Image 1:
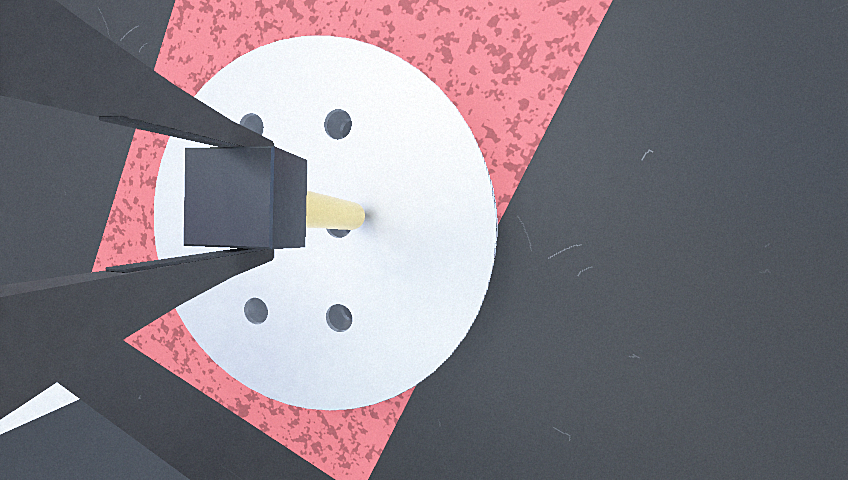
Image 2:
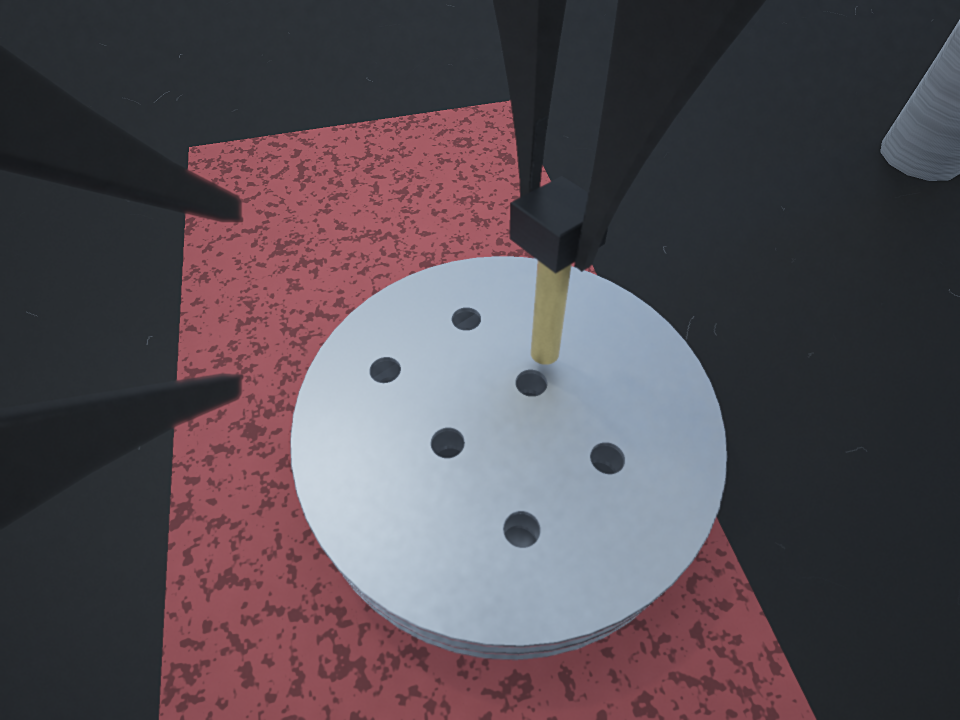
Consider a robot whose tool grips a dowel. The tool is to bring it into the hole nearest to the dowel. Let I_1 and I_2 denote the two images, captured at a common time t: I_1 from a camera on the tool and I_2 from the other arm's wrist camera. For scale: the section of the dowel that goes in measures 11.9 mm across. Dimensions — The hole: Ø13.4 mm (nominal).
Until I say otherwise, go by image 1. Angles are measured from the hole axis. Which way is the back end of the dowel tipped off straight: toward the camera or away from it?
The back end is tipped toward the camera.

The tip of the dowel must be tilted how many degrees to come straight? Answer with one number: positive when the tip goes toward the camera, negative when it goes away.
+2.3°

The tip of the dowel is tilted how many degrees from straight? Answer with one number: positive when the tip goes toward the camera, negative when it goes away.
-2.3°

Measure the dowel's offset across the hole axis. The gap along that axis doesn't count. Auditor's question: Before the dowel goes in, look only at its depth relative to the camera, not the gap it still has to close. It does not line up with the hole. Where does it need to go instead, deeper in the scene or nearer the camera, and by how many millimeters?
Deeper in the scene, 10 mm

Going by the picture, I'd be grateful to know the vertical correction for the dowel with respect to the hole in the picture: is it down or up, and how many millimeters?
Down, 3 mm

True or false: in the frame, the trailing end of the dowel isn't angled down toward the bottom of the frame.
True
